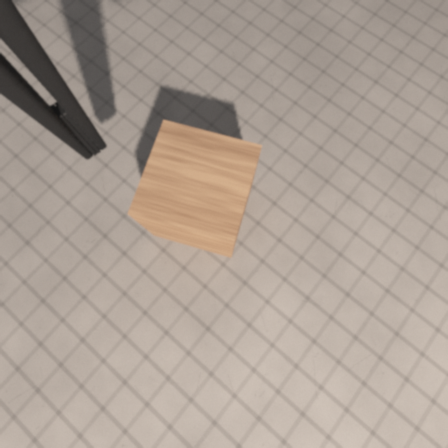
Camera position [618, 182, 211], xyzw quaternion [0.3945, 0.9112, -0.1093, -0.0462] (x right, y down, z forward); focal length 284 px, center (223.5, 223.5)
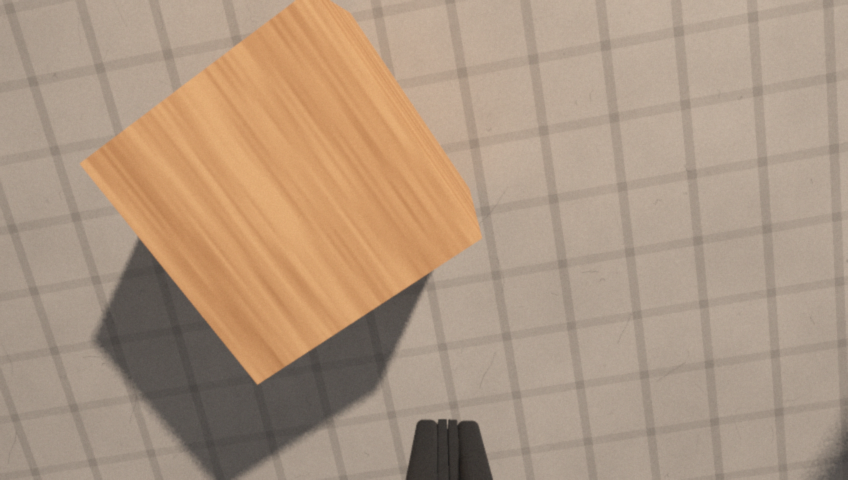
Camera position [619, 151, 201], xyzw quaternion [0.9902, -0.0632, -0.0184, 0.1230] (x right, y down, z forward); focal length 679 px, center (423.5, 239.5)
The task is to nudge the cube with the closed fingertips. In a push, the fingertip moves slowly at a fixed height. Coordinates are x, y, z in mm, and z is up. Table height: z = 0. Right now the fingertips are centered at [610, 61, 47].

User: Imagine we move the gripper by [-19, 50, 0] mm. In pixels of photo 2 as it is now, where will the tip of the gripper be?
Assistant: [339, 255]

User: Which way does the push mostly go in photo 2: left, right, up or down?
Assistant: up

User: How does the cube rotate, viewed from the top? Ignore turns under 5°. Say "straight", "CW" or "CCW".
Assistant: straight
